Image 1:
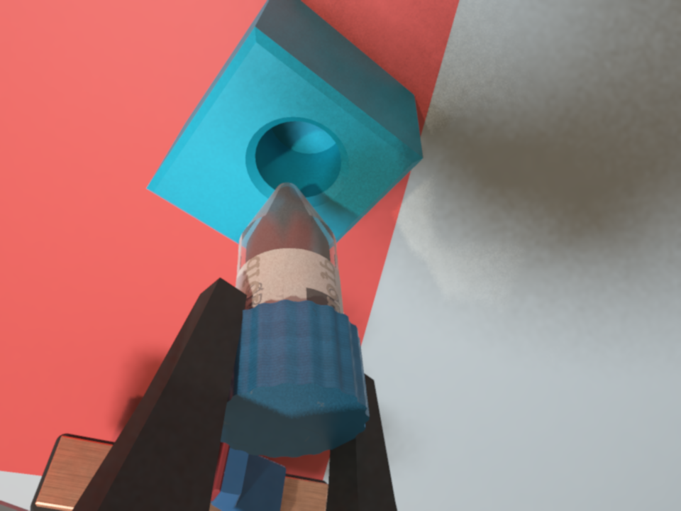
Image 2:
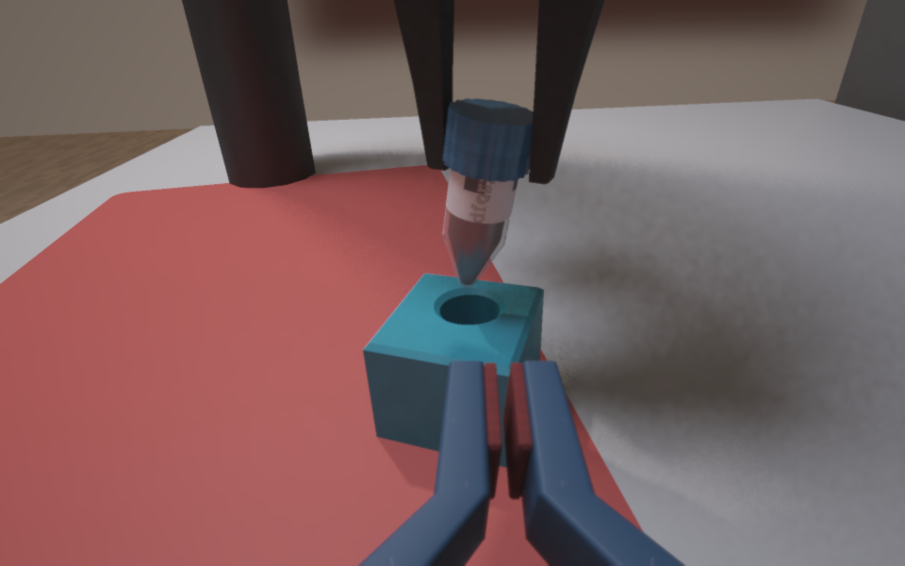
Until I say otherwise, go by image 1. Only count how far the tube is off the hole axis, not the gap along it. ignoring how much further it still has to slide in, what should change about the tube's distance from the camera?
make it closer
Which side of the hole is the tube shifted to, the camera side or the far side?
The far side, 1.6 mm.
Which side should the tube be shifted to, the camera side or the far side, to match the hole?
The camera side, 1.6 mm.
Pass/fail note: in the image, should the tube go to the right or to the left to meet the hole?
To the right
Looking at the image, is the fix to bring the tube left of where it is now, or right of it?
The fix is to bring it right.
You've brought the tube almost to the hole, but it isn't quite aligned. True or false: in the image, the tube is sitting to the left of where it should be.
True
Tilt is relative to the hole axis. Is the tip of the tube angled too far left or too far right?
Too far left
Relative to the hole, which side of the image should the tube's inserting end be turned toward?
Right
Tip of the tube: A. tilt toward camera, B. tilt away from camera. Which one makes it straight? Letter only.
B
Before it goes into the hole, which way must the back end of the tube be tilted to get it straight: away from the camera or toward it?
The back end must be tilted 6° toward the camera.
